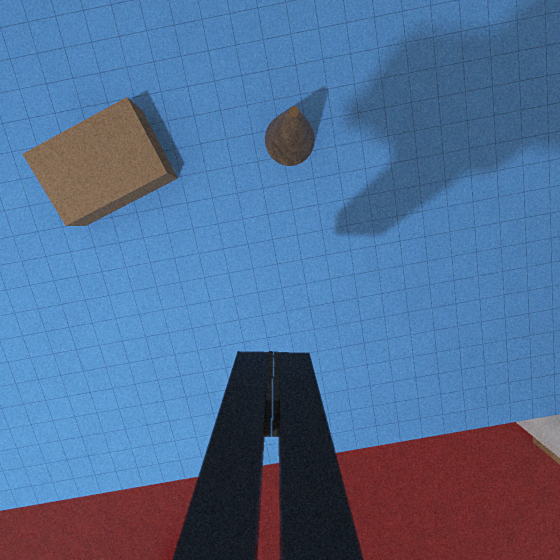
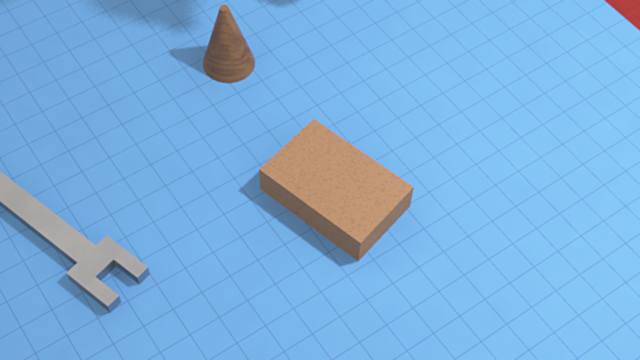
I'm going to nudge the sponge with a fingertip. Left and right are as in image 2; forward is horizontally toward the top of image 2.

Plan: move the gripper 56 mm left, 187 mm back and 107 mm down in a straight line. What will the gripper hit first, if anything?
Nothing
